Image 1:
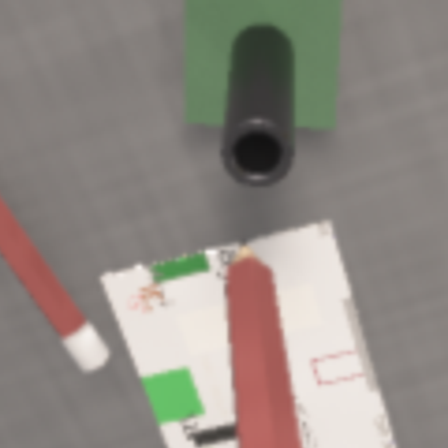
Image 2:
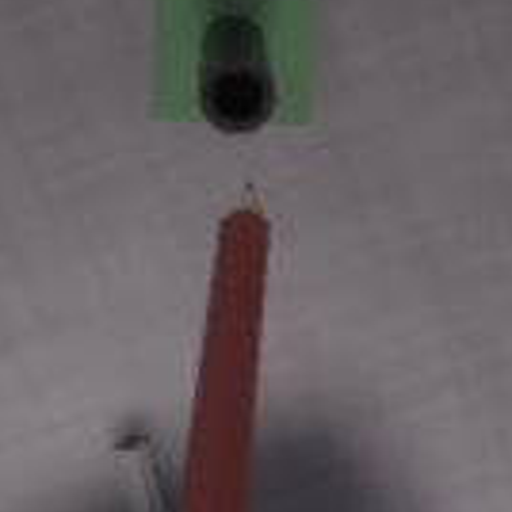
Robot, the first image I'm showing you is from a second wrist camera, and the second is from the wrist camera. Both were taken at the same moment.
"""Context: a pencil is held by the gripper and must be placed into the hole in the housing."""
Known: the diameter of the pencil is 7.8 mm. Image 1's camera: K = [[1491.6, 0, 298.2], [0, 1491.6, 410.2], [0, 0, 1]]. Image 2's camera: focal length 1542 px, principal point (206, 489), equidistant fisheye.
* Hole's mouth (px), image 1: (257, 155)
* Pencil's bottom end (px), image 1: (244, 245)
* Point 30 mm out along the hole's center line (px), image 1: (253, 235)
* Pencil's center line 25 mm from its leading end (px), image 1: (251, 304)
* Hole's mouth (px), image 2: (237, 97)
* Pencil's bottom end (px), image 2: (250, 184)
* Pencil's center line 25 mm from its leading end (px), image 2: (240, 266)
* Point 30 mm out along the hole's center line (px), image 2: (240, 140)
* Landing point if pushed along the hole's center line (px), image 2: (244, 120)
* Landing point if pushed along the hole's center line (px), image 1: (250, 134)
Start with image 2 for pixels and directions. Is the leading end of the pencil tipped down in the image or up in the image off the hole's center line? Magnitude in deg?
10° up
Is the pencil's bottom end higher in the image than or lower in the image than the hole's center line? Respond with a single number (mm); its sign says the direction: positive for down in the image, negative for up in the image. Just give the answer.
4
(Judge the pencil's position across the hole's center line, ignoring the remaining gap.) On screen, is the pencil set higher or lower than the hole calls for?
lower
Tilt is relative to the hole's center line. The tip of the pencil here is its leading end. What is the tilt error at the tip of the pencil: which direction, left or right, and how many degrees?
Right, 4°
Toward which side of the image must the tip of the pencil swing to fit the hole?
Left
